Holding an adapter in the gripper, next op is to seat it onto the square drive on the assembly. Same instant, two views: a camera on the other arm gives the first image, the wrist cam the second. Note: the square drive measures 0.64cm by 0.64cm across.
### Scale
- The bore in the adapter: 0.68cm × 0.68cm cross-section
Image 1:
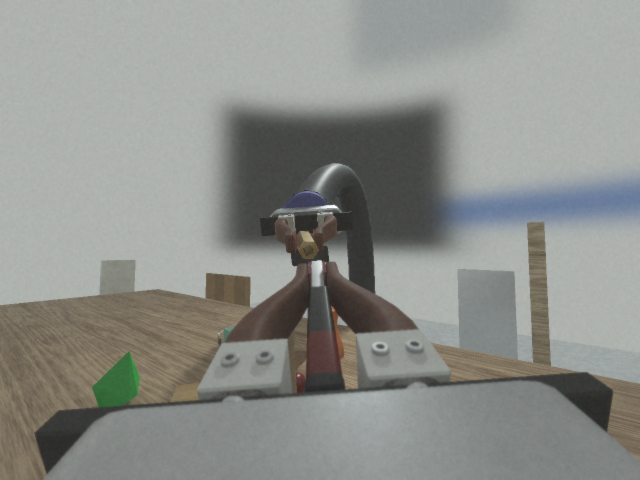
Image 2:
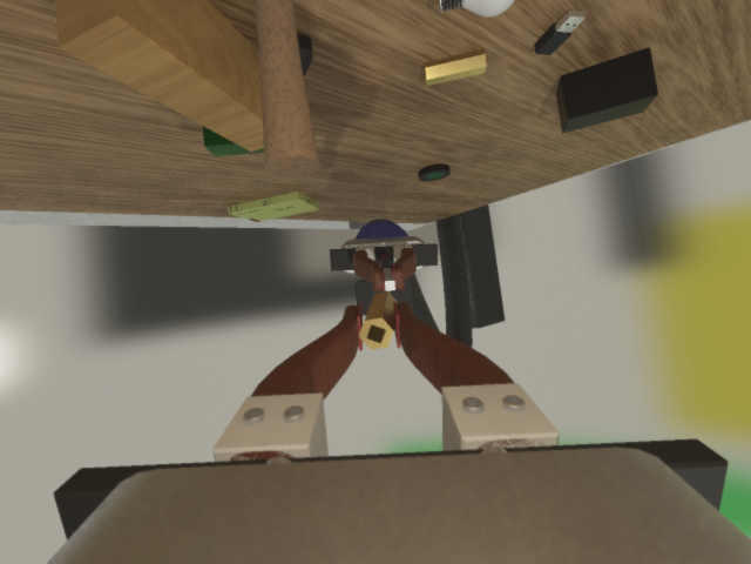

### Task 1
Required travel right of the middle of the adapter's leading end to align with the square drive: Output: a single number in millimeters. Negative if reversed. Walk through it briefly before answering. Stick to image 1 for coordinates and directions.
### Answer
Leading end at (308, 250), square drive at (316, 265)
Gap along the axis ≈ 32.7 mm
Pushed straight on, it lands at (308, 263)
Its miss has a component of 8.7 px left
Scale that way ≈ 1.62 px/mm
Offset = 8.7 / 1.62 = 5.4 mm
=> 5.4
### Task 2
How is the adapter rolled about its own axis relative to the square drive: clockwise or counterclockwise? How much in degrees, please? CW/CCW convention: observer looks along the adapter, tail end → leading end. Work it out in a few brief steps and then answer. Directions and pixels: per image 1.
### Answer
Across its leading end, its midline runs from (300, 254) to (316, 246)
Matched to the square drive, that would run from (299, 251) to (317, 249)
So it's rolled about 22° clockwise
=> Clockwise, 22 deg
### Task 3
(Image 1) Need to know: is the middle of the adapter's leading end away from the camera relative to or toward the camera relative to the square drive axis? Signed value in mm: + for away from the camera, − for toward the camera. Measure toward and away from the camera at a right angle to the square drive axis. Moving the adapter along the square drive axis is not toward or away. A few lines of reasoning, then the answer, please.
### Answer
Leading end at (308, 250), square drive at (316, 265)
Gap along the axis ≈ 32.7 mm
Pushed straight on, it lands at (308, 263)
Its miss has a component of 2.5 px toward the camera
Scale that way ≈ 1.56 px/mm
Offset = 2.5 / 1.56 = 1.6 mm
=> -1.6
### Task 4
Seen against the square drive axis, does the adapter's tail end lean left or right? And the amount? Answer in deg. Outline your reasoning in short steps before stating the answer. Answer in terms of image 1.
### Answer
Leading end at (308, 250)
30 mm back along its center line: (304, 241)
If it were straight, that would be at (308, 241)
The difference has a component of 3.9 px left
At about 1.19 px/mm, that's 3.9 / 1.19 = 3.3 mm
Its tail end leans asin(3.3 / 30) = 6° that way, so its leading end points right
=> Left, 6 deg
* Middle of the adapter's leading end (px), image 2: (383, 303)
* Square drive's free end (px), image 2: (390, 285)
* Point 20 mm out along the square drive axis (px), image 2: (391, 293)
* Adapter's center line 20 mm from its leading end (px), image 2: (380, 316)
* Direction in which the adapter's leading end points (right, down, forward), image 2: [0.11, -0.21, 0.97]
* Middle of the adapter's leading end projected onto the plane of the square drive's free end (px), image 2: (382, 289)
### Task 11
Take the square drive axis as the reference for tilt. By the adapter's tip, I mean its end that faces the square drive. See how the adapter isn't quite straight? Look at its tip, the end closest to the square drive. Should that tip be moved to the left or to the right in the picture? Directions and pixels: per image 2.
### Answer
Left
